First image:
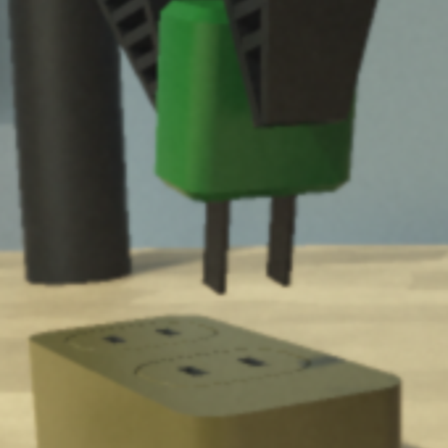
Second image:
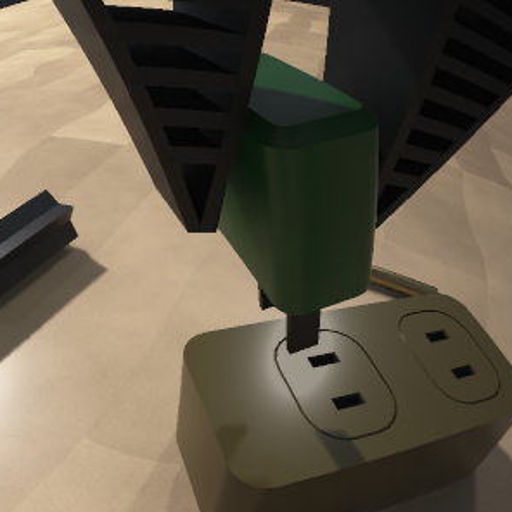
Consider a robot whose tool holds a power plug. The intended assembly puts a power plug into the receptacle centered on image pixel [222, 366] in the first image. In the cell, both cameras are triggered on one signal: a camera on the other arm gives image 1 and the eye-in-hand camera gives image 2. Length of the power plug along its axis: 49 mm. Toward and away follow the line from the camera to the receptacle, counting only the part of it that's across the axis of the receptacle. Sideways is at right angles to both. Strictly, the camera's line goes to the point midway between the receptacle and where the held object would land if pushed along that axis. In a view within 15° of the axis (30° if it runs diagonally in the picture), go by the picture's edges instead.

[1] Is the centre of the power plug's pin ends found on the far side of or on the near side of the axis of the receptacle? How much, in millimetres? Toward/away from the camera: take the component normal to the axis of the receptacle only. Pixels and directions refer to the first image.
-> 15.4 mm to the near side
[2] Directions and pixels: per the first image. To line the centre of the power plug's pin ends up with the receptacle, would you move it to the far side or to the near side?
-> Far side
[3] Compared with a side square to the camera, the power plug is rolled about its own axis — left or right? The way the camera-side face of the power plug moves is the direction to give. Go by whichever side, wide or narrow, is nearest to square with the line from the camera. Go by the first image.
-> Right
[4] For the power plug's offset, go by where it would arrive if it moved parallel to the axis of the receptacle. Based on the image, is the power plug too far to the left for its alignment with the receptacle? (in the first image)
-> No
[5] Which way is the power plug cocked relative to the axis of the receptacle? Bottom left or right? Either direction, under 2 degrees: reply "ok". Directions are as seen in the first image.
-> Left
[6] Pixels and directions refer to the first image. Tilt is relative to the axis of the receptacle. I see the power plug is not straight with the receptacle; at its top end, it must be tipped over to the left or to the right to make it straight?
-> It must be tipped to the left.
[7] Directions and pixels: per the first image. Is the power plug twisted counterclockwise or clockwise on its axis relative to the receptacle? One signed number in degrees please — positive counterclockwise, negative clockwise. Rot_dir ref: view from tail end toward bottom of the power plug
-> 0
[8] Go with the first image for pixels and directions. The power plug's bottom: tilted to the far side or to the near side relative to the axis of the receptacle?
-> Far side
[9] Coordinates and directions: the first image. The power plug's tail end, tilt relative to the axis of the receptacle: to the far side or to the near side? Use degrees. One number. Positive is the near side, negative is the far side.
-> 11
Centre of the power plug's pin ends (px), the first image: (246, 286)
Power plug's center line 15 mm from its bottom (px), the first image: (251, 203)
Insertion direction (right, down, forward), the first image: [0.05, 0.97, 0.22]
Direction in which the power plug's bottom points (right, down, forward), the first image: [-0.05, 0.92, 0.39]
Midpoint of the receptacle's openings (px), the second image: (336, 379)
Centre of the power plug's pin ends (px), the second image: (288, 325)
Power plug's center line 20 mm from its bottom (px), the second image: (286, 245)
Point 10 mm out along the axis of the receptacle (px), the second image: (348, 348)
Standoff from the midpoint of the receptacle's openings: 17.5 mm
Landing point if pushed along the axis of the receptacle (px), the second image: (272, 383)
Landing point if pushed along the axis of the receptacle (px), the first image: (250, 383)
